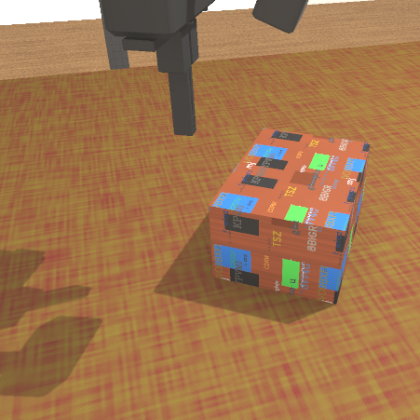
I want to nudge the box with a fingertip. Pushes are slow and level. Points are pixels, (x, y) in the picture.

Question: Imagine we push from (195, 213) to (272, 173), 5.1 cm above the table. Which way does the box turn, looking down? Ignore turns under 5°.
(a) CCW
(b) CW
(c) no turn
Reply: b
